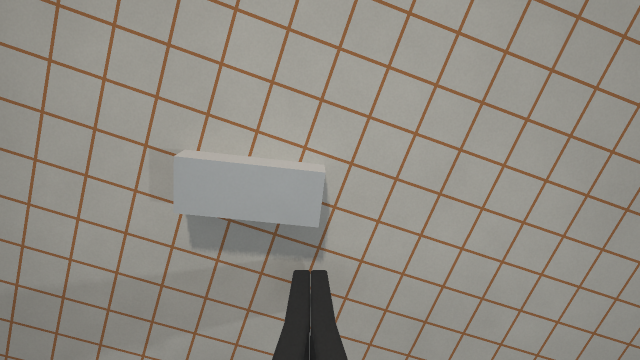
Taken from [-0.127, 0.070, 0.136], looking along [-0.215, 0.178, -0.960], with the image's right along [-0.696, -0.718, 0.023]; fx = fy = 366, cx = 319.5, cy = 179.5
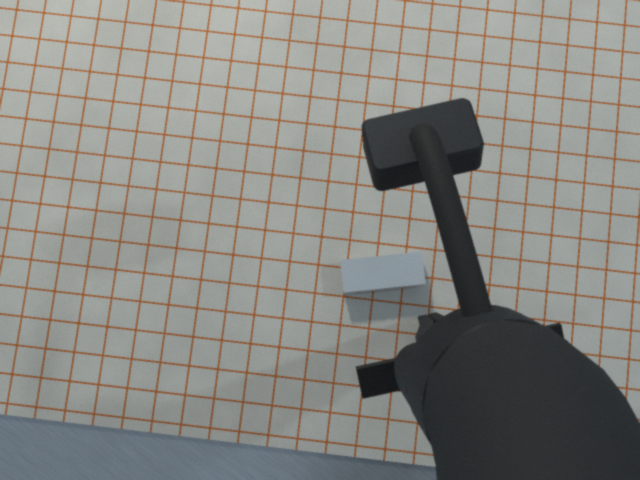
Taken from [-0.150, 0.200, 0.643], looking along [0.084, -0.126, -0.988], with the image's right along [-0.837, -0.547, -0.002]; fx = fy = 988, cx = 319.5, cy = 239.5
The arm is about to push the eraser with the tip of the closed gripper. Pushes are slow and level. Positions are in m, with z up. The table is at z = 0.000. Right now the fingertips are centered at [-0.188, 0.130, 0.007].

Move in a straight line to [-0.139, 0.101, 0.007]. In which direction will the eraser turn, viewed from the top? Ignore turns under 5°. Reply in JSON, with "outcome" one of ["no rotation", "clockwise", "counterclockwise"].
{"outcome": "counterclockwise"}
